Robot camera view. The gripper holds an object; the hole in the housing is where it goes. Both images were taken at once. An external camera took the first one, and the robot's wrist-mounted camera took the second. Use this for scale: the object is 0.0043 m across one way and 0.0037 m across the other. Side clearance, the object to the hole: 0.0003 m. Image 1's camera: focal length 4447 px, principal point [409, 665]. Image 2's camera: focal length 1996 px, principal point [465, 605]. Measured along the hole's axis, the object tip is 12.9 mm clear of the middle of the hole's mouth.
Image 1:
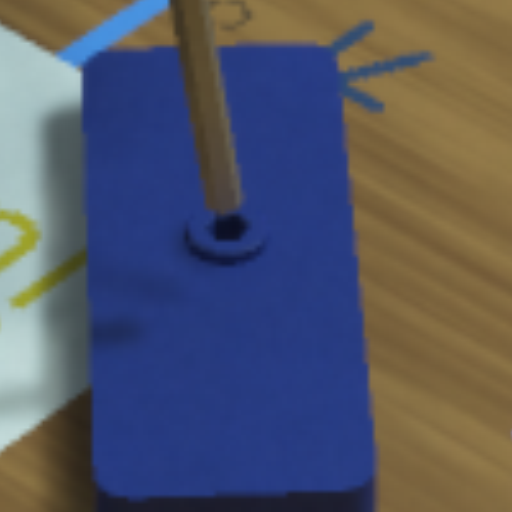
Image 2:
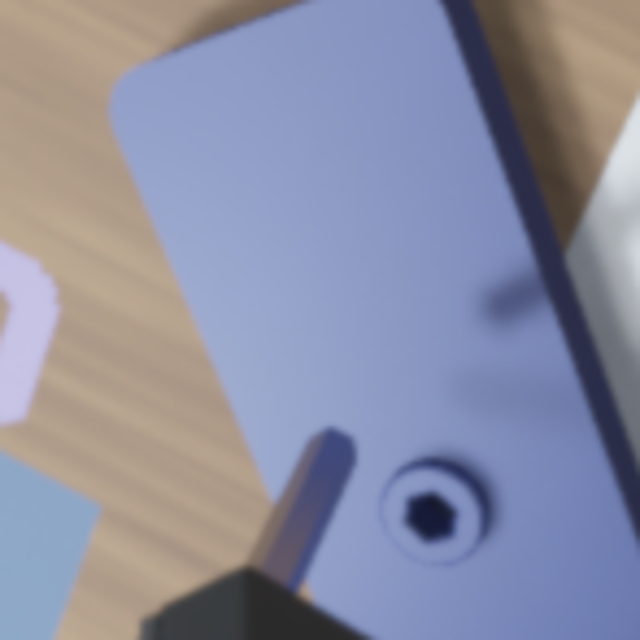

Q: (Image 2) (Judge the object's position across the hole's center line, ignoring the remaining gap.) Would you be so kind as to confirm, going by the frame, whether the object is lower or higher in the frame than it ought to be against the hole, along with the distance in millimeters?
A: Higher, 11 mm
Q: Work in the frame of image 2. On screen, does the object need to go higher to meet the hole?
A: No
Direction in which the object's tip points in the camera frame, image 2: [0.14, -0.49, 0.86]
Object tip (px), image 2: [333, 448]
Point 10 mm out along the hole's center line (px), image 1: [225, 159]
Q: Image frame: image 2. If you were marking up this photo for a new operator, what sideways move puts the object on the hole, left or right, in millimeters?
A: Right, 4 mm
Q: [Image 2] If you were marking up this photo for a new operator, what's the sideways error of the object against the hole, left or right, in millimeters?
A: Left, 4 mm
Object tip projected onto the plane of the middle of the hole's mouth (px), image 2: [386, 392]
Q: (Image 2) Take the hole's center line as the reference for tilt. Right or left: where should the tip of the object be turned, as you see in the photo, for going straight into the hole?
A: right
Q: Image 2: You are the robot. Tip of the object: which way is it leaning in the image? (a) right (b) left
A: b
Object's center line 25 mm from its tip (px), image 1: [191, 18]
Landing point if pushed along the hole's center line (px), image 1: [226, 292]
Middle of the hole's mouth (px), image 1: [226, 226]
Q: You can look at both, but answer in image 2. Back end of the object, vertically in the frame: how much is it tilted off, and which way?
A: 2°, down
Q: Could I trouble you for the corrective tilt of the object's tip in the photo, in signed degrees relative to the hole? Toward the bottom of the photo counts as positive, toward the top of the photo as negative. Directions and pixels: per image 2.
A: +2°
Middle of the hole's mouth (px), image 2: [430, 517]
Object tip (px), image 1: [225, 205]
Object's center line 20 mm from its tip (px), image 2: [277, 567]
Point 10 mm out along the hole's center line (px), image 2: [393, 565]
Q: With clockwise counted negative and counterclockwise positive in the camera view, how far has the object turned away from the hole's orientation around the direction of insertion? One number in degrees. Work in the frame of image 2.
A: +12°
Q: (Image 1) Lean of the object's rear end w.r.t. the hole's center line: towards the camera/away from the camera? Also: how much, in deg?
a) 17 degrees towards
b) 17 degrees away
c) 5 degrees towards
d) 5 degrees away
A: d
